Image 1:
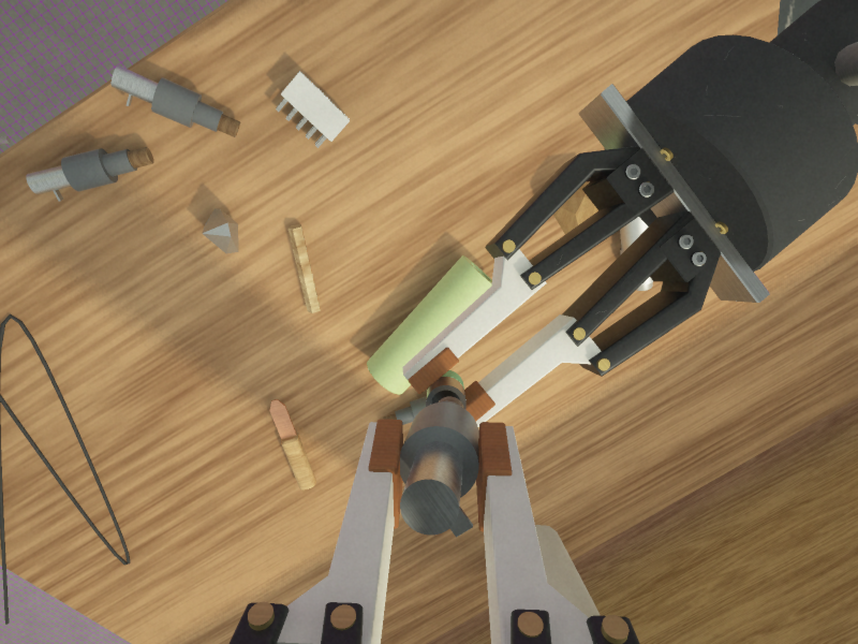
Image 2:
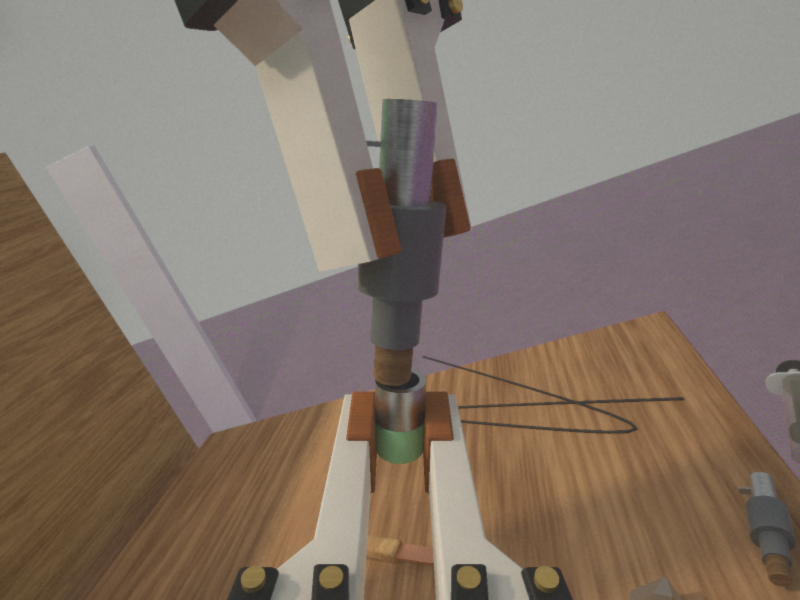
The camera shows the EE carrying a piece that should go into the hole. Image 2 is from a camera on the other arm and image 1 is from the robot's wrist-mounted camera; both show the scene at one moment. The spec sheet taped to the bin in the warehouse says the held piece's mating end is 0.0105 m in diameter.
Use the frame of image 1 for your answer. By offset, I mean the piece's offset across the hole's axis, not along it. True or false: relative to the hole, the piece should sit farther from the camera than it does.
False
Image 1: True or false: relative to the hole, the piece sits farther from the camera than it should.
True
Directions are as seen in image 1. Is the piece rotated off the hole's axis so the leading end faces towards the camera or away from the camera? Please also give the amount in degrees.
Away, 0.7°
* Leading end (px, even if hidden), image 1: (450, 410)
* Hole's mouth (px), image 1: (446, 404)
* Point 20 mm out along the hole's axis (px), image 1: (446, 423)
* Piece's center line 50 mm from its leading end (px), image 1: (437, 467)
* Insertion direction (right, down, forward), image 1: [0.03, -0.15, 0.99]
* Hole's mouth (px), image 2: (400, 379)
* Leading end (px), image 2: (392, 377)
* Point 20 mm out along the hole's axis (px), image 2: (401, 313)
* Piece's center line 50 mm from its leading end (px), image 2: (404, 195)
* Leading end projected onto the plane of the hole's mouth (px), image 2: (392, 379)
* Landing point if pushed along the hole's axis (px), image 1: (450, 410)
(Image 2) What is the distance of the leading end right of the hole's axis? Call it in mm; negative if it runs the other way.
-2.4
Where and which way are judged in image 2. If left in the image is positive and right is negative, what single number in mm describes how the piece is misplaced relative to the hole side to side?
+2.4 mm
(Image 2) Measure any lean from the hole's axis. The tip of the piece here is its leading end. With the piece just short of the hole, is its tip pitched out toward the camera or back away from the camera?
Out toward the camera
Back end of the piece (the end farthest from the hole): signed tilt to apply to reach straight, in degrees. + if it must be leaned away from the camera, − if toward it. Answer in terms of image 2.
-2.8°
